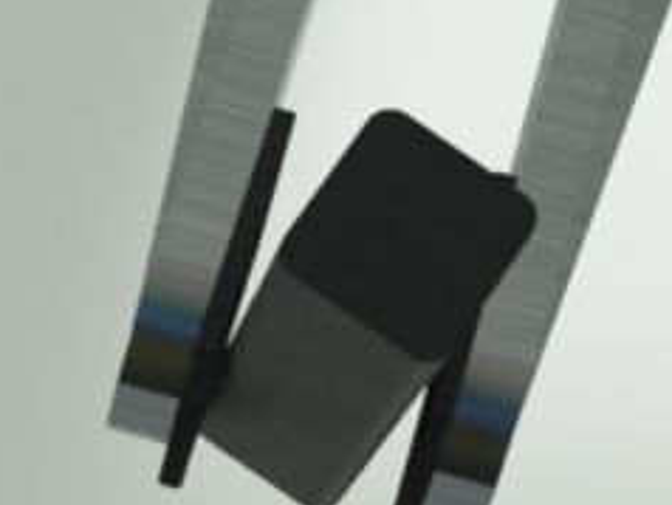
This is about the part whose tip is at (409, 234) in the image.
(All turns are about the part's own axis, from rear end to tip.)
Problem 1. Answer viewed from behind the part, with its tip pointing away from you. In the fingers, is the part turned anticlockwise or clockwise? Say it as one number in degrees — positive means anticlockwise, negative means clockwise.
18.0
